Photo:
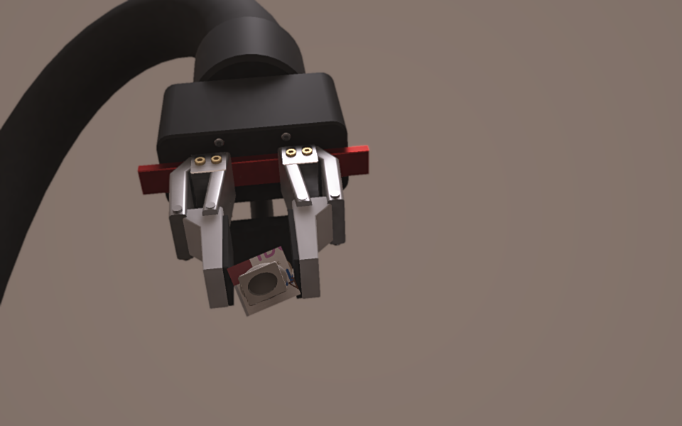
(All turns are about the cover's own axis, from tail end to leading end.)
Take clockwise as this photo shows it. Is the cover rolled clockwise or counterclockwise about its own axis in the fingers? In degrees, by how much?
17 degrees counterclockwise
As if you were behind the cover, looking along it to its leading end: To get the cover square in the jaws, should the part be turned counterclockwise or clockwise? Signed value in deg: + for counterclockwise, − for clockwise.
17
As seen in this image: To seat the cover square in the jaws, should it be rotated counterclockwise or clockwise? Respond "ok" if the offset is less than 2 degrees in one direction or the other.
Clockwise
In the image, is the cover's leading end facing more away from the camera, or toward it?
Toward
